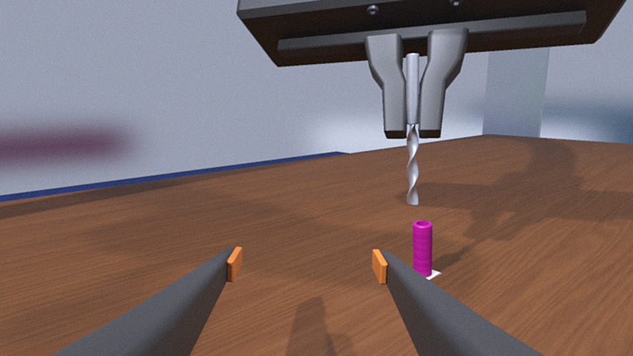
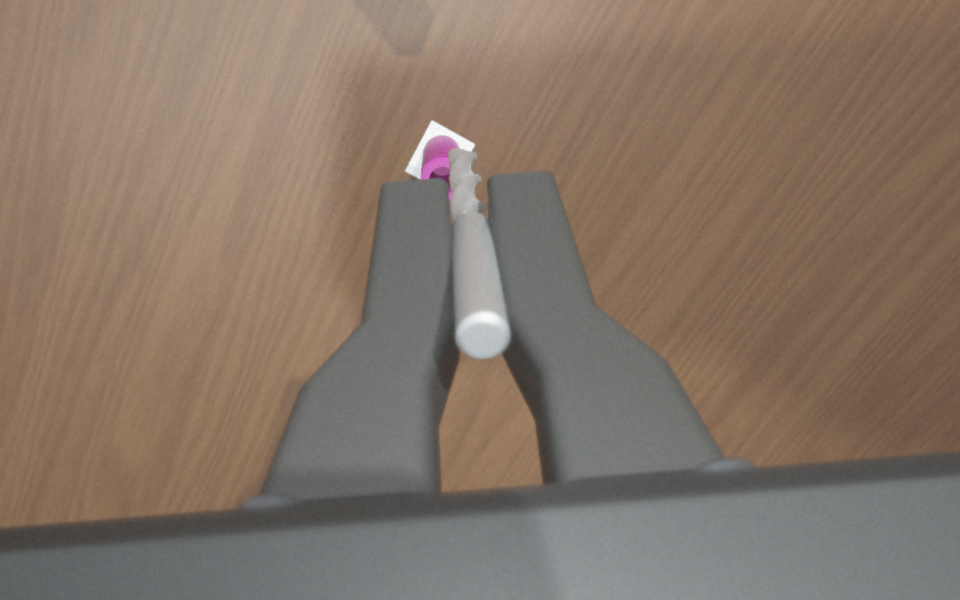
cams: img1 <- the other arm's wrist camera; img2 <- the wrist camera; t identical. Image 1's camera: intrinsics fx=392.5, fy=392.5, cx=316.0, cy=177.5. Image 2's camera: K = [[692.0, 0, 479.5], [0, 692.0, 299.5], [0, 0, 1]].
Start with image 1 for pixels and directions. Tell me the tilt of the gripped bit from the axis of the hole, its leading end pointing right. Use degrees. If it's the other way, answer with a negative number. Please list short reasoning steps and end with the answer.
Leading end at (412, 203)
50 mm back along its center line: (412, 91)
If it were straight, that would be at (411, 92)
The difference has a component of 1.4 px right
At about 2.41 px/mm, that's 1.4 / 2.41 = 0.6 mm
Its back end leans asin(0.6 / 50) = 1° that way, so its leading end points left
Final answer: -1
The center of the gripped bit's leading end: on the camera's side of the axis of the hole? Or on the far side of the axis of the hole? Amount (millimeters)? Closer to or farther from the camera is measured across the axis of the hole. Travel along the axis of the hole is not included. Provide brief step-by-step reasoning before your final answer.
Image 1: leading end at (412, 203), hole at (422, 223)
Image 2: leading end at (462, 155), hole at (442, 180)
Let g be the gap along the axis, d the offset away from image 1's camera, and s the offset to the right in image 1
s ≈ -4.5 mm
In image 1 it looks 8.7 mm out along the axis: 0.93 g + 0.38 d = 8.7
In image 2 it looks -4.4 mm out along the axis: 0.23 g + 0.97 d + 0.1 s = -4.4
Solving: g = 12.2 mm, d = -7.0 mm
Final answer: 7.0 mm to the camera's side
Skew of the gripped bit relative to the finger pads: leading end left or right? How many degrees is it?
0°
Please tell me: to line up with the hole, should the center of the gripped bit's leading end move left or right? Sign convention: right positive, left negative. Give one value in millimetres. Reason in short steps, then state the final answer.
Leading end at (412, 203), hole at (422, 223)
Gap along the axis ≈ 12.3 mm
Pushed straight in, it lands at (412, 228)
Its miss has a component of 9.9 px left
Scale that way ≈ 2.19 px/mm
Offset = 9.9 / 2.19 = 4.5 mm
Final answer: 4.5
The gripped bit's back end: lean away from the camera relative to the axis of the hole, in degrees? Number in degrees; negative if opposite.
4
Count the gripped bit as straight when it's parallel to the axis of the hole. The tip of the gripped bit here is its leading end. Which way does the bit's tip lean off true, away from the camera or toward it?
Toward
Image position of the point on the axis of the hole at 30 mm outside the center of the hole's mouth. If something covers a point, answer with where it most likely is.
(422, 162)
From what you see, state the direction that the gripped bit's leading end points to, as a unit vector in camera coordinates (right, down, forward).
[0.05, 0.98, 0.20]
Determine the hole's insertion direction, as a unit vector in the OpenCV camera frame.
[0.07, 0.96, 0.26]
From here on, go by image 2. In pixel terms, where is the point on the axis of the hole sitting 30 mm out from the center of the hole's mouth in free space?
(444, 223)
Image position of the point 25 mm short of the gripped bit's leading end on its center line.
(467, 201)
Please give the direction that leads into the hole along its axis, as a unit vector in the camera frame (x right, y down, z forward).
[-0.06, -0.39, 0.92]
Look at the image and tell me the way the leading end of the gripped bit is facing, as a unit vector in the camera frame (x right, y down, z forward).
[-0.05, -0.46, 0.89]
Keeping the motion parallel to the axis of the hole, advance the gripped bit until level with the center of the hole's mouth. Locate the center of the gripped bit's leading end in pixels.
(460, 142)
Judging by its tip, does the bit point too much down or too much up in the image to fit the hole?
up
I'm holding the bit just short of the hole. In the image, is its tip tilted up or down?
Up
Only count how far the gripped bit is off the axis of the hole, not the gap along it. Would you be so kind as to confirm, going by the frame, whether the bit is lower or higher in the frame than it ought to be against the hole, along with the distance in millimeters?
Higher, 7.5 mm
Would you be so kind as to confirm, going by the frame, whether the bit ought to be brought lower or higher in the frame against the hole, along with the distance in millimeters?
Lower, 7.5 mm
